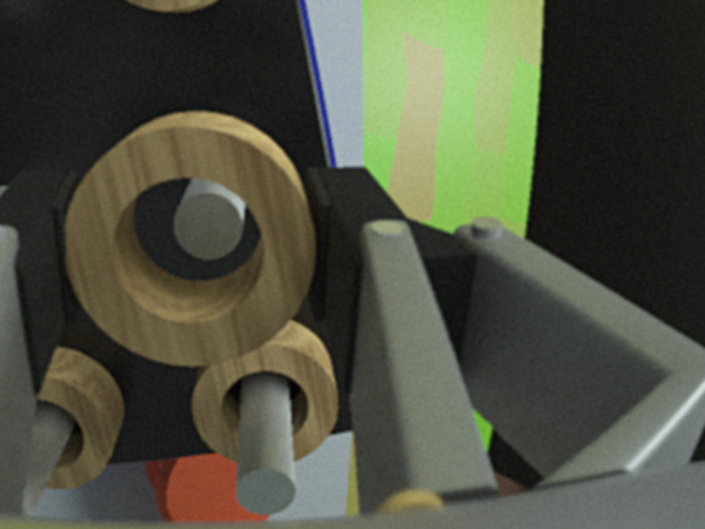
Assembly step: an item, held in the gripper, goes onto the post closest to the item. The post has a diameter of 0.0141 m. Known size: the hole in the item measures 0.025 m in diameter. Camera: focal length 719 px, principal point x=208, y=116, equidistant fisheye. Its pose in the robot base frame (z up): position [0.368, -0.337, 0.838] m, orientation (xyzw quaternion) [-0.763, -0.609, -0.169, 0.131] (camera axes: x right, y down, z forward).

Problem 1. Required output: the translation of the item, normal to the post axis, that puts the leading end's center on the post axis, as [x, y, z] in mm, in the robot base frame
[3.8, 0.5, 0.3]
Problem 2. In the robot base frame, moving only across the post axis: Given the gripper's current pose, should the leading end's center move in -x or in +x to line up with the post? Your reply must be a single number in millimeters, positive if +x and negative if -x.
3.8
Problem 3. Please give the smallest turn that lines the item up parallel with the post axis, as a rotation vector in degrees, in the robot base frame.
[0, 0, 0]
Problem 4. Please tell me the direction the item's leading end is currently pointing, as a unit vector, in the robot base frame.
[0.00, 0.49, -0.87]
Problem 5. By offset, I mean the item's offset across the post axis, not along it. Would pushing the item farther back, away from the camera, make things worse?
No
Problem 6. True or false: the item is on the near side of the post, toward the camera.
True
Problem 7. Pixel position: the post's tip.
x=208, y=226
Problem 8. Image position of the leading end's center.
x=198, y=219
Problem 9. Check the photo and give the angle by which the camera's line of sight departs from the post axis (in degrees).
16
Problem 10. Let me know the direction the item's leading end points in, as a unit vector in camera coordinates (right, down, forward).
[0.07, -0.12, 0.99]
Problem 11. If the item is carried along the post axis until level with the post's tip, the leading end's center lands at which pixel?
x=201, y=209
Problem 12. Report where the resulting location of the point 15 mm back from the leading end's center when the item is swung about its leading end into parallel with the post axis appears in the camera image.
x=190, y=242
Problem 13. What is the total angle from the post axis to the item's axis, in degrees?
0
